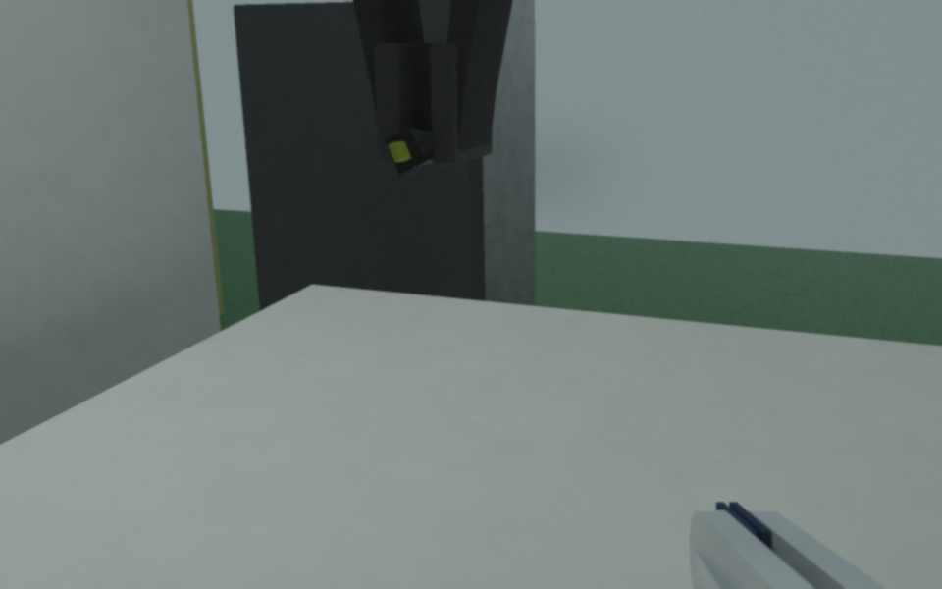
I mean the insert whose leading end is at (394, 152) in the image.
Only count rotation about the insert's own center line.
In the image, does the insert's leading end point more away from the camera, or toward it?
Toward
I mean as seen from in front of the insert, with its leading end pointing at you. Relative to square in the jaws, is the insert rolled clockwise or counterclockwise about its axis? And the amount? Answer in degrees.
Counterclockwise, 25.4 deg
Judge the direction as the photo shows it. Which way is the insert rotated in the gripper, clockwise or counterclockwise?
Counterclockwise
